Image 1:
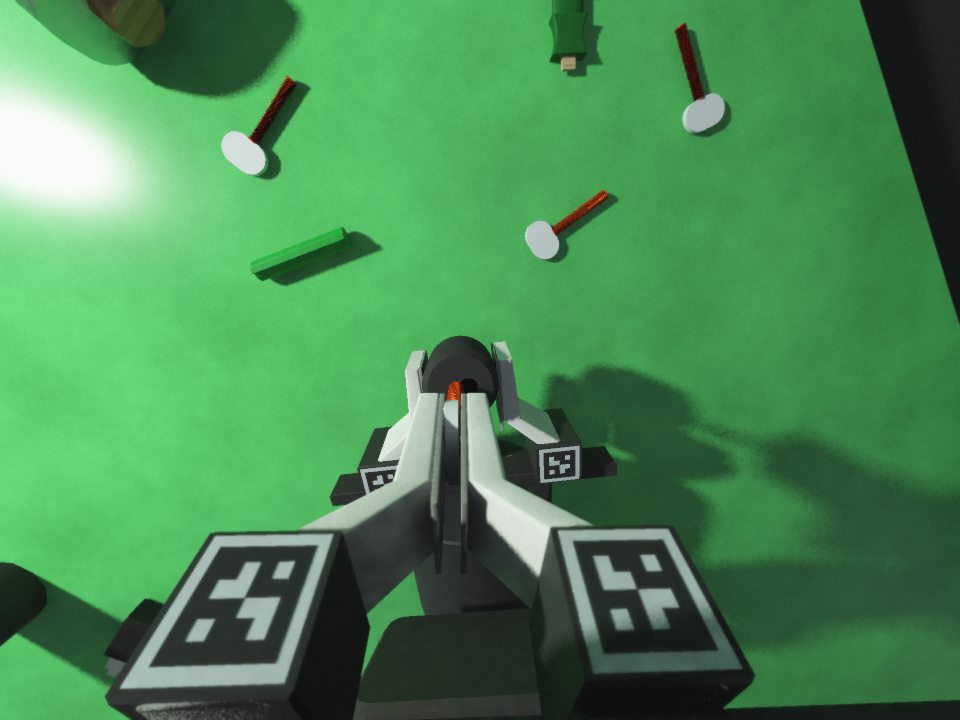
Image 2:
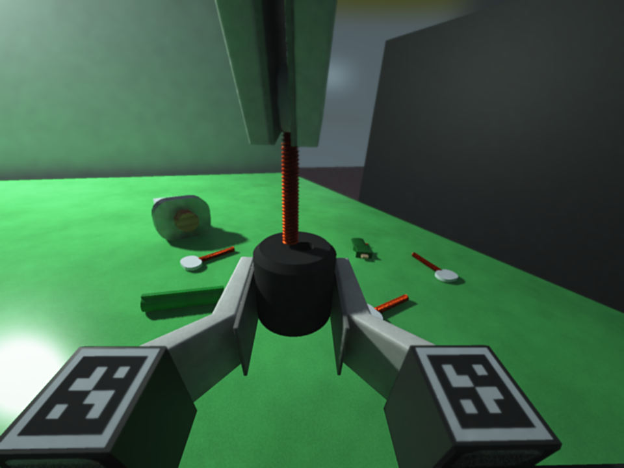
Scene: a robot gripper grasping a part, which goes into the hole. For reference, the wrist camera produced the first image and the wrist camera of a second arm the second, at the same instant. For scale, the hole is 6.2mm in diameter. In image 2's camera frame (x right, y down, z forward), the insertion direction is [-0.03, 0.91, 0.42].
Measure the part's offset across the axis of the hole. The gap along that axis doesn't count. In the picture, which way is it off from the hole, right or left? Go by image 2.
left
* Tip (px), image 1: (456, 388)
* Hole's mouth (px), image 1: (468, 387)
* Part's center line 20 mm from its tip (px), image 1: (454, 412)
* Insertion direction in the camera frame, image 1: [-0.04, -0.25, 0.97]
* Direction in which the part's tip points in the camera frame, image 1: [-0.03, -0.25, 0.97]
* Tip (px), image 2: (290, 241)
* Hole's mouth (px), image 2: (304, 246)
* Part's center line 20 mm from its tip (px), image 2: (290, 175)
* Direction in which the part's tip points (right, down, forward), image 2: [-0.03, 0.91, 0.42]
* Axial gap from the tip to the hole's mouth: 1.2 mm
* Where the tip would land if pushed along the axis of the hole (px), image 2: (290, 245)
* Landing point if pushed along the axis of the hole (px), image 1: (456, 387)
